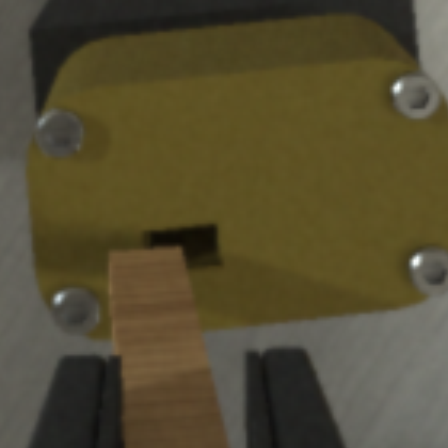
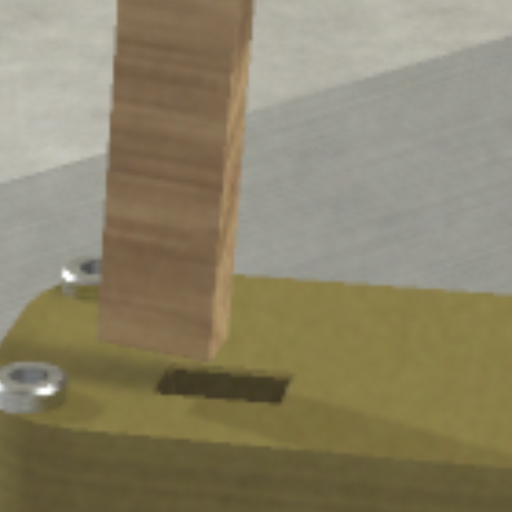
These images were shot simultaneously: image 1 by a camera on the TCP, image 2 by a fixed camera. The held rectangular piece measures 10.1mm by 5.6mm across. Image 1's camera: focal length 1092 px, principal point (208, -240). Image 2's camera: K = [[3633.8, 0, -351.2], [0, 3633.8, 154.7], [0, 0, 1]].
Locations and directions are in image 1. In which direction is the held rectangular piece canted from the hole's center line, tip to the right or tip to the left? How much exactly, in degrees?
Left, 5°
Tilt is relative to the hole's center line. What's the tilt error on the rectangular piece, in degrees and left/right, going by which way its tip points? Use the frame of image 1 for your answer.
5° left
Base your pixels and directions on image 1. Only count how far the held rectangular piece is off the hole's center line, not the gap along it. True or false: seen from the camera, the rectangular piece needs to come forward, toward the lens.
True
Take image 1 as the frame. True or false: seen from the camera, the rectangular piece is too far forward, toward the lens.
False
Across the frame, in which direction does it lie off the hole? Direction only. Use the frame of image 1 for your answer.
left
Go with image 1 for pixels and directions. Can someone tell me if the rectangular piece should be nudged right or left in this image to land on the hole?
It should be nudged right.
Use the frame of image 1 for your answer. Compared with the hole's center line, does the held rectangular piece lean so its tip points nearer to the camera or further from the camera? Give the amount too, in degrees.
0°
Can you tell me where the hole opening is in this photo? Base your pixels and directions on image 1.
(182, 249)
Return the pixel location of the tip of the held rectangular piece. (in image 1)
(145, 269)
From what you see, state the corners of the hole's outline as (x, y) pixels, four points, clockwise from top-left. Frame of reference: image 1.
(145, 233), (216, 225), (220, 266), (148, 274)
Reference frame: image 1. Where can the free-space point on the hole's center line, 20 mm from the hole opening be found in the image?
(184, 316)
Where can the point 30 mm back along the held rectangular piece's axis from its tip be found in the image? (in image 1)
(163, 385)
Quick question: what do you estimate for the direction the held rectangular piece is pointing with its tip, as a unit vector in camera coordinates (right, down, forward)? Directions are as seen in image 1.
[-0.12, 0.03, 0.99]
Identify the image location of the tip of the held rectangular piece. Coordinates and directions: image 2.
(162, 338)
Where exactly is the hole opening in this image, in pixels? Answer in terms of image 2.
(225, 383)
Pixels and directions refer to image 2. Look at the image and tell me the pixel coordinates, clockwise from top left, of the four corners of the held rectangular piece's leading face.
(116, 315), (228, 337), (209, 362), (96, 340)
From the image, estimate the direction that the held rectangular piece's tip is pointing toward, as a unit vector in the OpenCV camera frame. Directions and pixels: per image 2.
[-0.01, 0.92, 0.39]
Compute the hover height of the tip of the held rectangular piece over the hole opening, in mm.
3.9 mm
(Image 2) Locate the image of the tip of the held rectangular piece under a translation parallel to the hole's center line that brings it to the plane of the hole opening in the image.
(163, 380)
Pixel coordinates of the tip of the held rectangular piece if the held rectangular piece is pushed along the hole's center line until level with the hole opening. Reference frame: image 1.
(146, 257)
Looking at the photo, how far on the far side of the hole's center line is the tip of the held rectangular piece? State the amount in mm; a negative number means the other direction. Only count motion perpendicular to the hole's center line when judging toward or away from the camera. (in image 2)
0.6
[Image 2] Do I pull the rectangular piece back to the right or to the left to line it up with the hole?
right
